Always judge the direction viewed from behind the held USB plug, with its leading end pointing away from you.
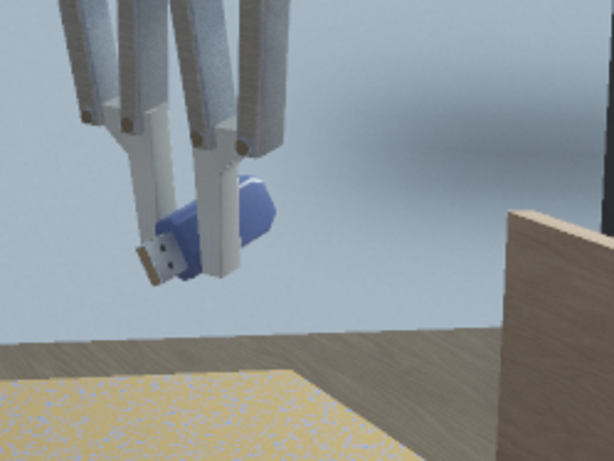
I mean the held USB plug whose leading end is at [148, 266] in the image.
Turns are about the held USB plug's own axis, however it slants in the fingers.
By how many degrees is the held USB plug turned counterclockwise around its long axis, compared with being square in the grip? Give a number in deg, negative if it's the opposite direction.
-26
